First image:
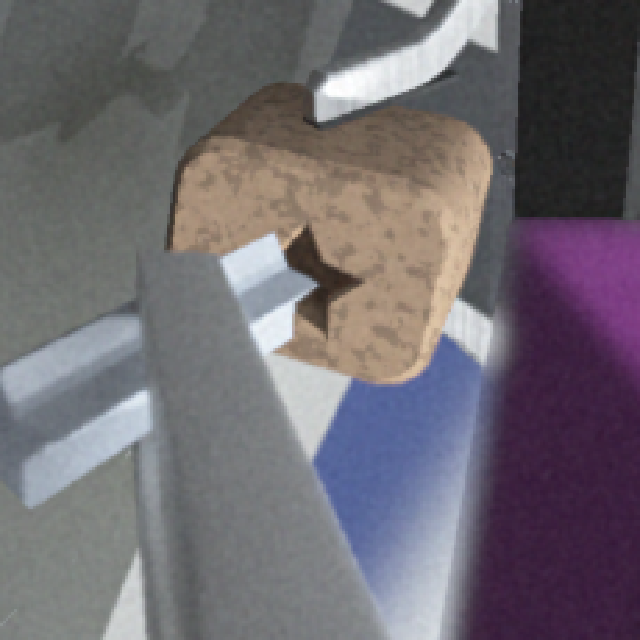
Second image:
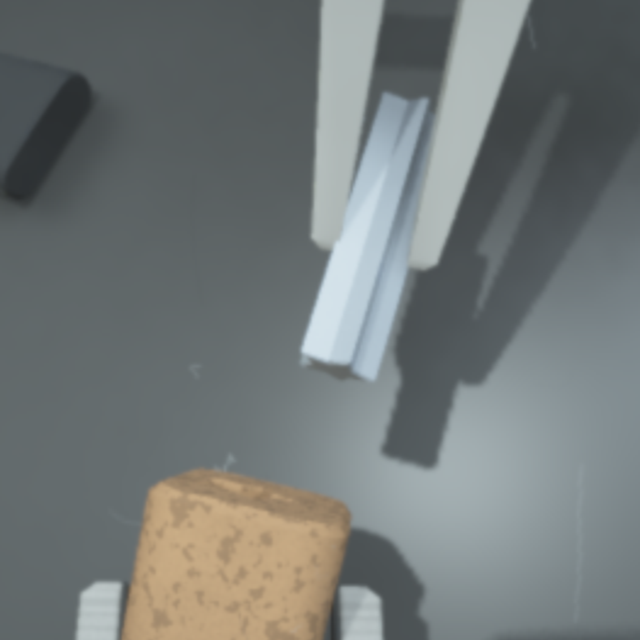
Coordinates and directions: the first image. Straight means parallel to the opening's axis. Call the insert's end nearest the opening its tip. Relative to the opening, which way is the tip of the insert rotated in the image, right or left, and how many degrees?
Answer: Right, 11 degrees
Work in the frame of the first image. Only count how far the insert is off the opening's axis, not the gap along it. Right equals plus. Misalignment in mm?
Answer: 2.0 mm
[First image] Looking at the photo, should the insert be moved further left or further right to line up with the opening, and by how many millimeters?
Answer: Further left, 2.0 mm
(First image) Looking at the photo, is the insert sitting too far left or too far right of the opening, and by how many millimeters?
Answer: Too far right, 2.0 mm
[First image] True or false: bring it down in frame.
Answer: True
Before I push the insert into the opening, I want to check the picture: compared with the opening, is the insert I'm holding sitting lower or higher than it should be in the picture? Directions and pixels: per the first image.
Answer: higher
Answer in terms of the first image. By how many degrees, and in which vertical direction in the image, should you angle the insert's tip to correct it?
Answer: 5° up
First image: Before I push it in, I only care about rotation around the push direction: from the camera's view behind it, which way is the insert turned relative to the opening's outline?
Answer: Counterclockwise
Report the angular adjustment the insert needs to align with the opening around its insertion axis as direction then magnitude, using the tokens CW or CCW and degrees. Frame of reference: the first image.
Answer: CW 4
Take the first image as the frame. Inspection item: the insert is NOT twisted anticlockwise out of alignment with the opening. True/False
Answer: False
